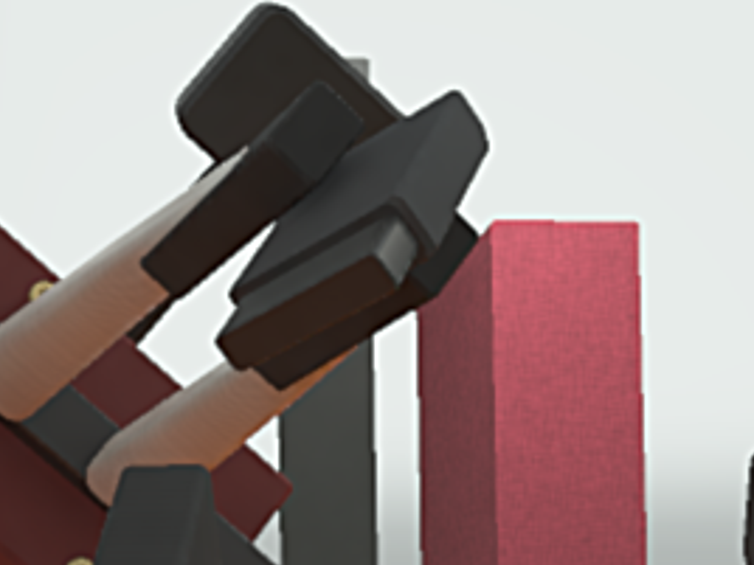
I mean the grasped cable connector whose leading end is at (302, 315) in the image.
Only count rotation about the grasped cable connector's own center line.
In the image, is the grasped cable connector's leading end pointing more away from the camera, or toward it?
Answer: toward
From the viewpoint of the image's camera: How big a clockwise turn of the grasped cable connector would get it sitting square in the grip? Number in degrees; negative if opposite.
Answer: -12
